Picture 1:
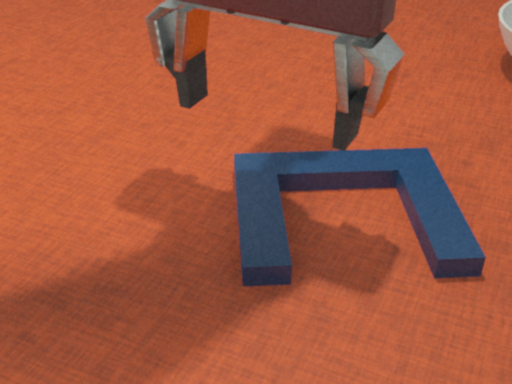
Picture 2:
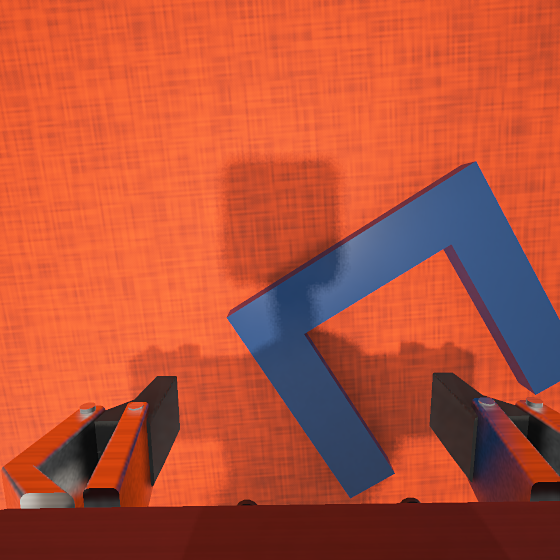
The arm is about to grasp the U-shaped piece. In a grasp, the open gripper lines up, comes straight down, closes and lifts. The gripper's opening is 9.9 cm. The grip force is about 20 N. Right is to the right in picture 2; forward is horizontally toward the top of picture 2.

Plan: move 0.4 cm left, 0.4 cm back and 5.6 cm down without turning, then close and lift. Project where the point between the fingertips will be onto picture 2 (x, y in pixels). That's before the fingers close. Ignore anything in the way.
(290, 358)

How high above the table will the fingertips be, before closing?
0.6 cm

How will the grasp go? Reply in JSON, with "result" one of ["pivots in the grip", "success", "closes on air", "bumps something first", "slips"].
{"result": "success"}

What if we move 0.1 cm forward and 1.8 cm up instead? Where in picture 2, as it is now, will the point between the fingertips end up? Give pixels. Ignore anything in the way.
(308, 424)

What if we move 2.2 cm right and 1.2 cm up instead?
(366, 417)

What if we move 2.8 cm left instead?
(233, 402)

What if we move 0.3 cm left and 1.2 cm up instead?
(297, 417)

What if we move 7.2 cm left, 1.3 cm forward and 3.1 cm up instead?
(79, 409)

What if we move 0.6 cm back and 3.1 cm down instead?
(300, 381)
